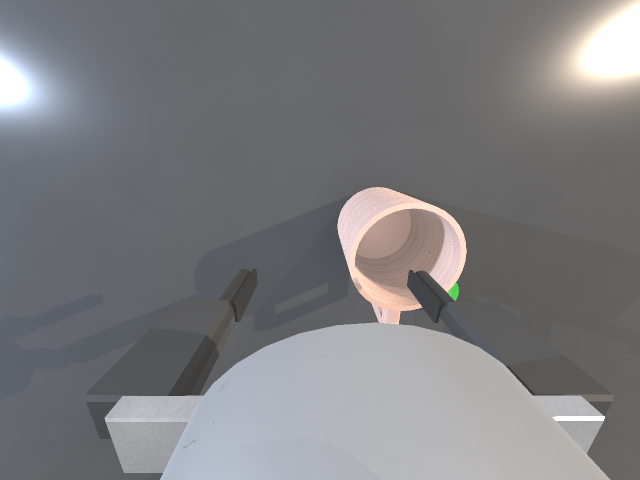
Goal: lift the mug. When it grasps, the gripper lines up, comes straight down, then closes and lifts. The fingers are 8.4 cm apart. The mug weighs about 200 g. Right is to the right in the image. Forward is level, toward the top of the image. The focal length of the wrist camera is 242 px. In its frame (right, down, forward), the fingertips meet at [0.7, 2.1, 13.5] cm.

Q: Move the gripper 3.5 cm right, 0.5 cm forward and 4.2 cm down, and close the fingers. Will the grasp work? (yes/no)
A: no

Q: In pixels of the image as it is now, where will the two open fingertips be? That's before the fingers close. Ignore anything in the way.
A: [319, 242] and [436, 244]
